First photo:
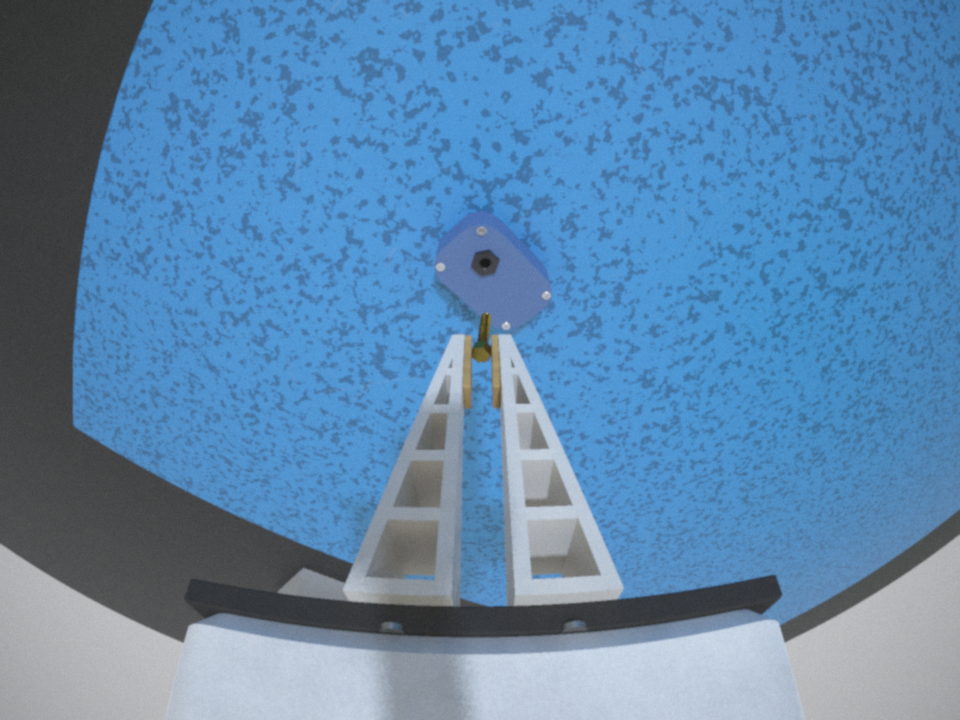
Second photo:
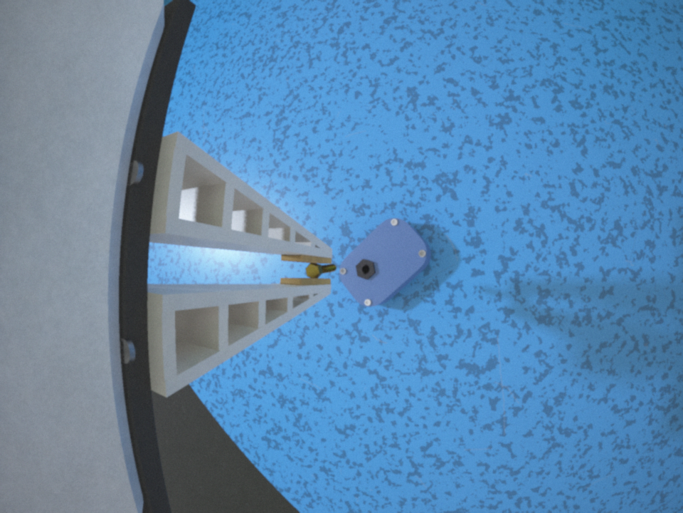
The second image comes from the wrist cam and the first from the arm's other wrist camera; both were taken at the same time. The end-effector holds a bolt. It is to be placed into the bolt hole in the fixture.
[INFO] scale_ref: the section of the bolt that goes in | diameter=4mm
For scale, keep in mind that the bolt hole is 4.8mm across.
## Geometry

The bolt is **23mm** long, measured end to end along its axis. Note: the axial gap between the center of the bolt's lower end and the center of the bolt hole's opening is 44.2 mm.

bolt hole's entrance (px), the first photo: [485, 264]
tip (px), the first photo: [486, 316]
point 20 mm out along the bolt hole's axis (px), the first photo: [485, 286]
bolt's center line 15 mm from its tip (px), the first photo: [482, 341]
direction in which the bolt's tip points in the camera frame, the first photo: [0.09, -0.64, 0.76]
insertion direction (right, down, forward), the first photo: [0.00, -0.62, 0.78]
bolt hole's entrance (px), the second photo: [364, 269]
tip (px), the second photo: [332, 267]
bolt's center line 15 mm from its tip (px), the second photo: [319, 269]
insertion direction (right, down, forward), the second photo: [0.41, 0.06, 0.91]
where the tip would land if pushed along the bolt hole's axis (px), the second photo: [363, 269]
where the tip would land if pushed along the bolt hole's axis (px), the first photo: [484, 262]
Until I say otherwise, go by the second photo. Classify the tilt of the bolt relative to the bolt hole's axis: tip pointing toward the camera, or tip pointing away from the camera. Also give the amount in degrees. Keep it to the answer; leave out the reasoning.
2 deg away
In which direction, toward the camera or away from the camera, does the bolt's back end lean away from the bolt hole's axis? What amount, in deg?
2 deg toward
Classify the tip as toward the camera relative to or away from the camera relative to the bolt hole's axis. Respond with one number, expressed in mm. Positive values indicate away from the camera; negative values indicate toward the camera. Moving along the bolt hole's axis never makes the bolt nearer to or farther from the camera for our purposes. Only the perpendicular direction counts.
+0.7
